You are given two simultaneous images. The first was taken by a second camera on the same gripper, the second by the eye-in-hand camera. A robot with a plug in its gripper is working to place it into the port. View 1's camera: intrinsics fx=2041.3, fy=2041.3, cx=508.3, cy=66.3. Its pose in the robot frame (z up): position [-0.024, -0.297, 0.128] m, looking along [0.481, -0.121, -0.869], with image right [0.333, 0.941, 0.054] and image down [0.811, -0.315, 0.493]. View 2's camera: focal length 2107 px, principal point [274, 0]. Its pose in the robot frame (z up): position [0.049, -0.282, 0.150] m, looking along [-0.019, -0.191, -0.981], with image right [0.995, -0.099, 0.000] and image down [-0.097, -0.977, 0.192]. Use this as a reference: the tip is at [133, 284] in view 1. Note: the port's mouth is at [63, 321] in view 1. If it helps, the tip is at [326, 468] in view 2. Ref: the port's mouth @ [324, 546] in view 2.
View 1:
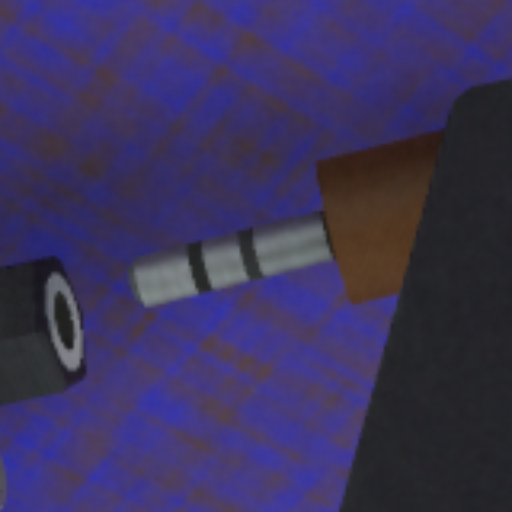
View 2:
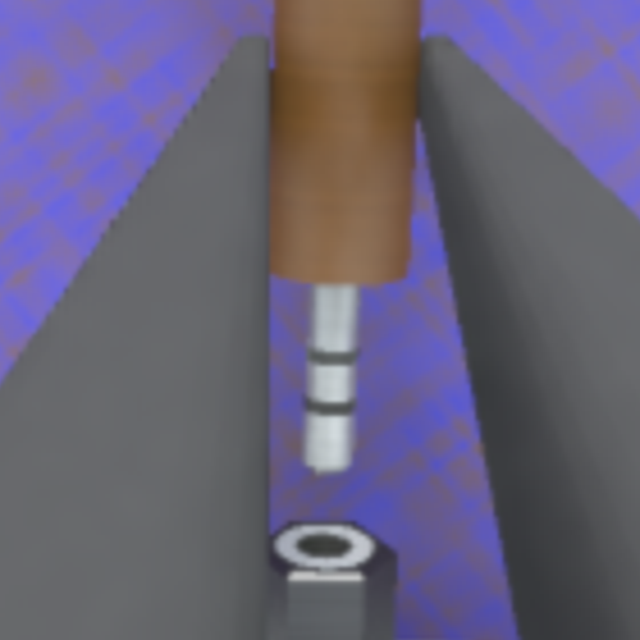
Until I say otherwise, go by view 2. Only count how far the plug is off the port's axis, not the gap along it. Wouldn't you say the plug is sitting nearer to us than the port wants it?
No
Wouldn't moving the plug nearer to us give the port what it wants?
Yes
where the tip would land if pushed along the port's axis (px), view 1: [70, 298]
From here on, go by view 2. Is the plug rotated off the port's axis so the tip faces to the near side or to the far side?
near side
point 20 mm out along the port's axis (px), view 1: [354, 256]
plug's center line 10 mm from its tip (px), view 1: [277, 247]
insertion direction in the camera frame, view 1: [-0.97, 0.22, 0.07]
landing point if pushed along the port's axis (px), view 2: [325, 528]
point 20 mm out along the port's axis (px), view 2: [330, 266]
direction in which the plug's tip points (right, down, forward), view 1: [-0.97, 0.25, -0.03]
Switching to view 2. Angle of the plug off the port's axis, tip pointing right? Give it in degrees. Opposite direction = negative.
-1
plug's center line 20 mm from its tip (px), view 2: [340, 183]
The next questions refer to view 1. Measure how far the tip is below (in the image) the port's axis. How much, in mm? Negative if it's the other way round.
-1.4
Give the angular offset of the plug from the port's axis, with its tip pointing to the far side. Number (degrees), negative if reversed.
-6
